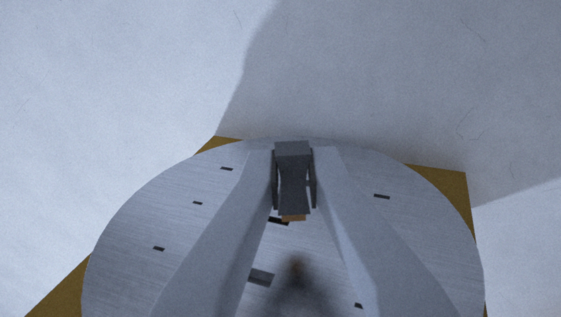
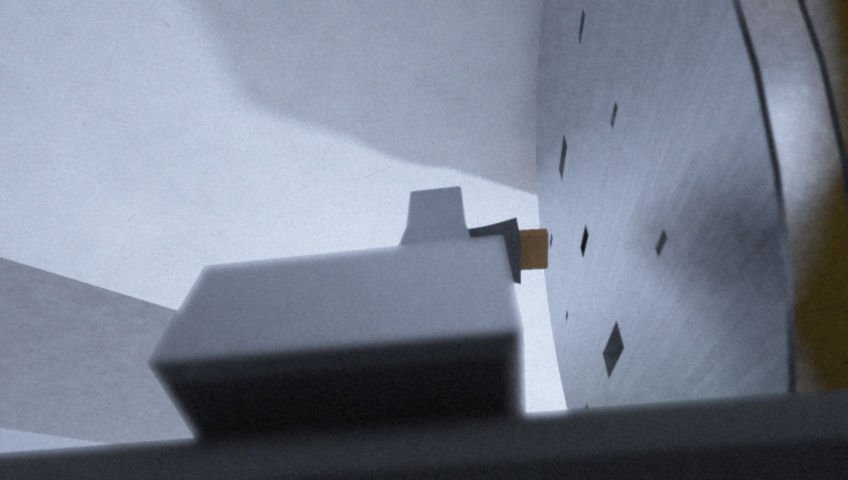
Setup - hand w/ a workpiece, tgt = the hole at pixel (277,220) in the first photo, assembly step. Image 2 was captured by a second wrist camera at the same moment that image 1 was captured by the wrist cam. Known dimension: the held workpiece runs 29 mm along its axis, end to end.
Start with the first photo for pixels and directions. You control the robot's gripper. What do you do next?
Turn the workpiece 22 degrees clockwise, as seen from its back end. Shift the workpiece 5.9 mm left and 10.2 mm to the far side. Then guide it straight in.
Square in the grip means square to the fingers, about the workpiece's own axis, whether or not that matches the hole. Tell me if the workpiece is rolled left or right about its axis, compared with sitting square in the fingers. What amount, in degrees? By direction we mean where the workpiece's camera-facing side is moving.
Right, 2 degrees
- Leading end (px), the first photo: (293, 219)
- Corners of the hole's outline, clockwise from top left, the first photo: (268, 215), (290, 220), (287, 226), (265, 221)
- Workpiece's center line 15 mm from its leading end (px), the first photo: (292, 184)
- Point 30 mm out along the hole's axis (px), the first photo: (273, 156)
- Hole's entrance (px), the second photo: (584, 241)
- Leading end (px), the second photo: (547, 248)
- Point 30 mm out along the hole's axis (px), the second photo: (452, 253)
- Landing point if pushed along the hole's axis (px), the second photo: (597, 244)
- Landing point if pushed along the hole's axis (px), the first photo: (294, 239)
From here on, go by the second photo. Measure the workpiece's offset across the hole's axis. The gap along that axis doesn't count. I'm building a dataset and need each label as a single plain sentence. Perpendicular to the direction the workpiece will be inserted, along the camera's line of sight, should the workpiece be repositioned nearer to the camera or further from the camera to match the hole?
It should be repositioned further from the camera.
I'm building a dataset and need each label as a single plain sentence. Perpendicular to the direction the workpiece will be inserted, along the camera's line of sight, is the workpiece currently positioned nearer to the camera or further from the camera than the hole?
It is positioned nearer to the camera.
